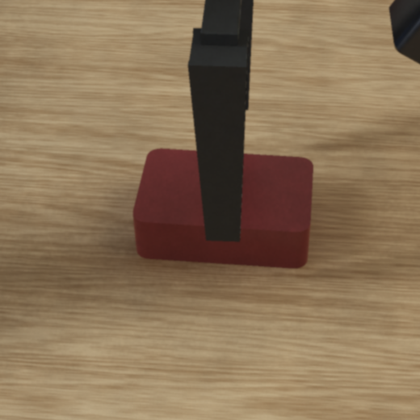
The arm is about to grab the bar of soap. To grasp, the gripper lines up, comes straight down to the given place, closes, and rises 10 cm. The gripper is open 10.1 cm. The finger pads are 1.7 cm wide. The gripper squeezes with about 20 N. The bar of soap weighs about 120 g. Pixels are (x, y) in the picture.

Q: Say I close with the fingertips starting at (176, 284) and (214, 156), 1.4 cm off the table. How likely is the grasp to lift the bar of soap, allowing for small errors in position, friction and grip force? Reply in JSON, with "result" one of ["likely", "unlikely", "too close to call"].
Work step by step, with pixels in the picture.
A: Way in: clear.
The fingers overlap it by 1.3 cm from their tips.
Width at the pads: 6.1 cm
Once gripped, the pads press on it about 5° from head-on.
Weight: about 120 g
Center of mass: (225, 206), 1.4 cm horizontally from the middle of where it's gripped
The pads can hold that.
Answer: {"result": "likely"}
